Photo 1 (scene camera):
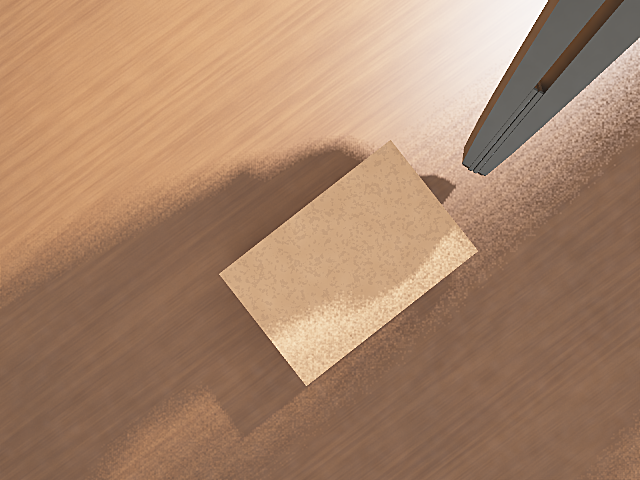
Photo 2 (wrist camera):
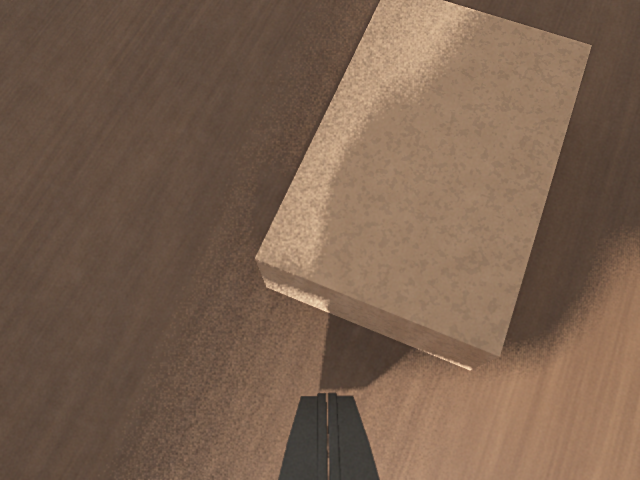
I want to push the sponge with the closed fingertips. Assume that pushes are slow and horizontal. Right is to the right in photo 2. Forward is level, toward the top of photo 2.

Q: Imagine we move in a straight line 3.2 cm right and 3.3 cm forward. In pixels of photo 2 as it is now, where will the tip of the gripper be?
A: (450, 284)

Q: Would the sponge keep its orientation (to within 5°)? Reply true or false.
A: false
